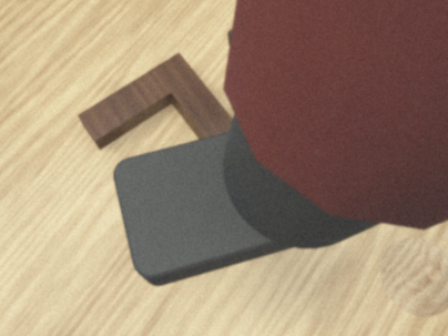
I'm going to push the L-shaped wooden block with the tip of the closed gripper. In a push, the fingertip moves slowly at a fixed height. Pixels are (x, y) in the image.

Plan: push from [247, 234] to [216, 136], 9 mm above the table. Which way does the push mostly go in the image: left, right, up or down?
up

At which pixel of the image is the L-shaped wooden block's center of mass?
[173, 113]

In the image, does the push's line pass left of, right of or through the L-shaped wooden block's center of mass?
Right of it

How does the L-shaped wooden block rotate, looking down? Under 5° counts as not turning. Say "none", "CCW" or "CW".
CCW
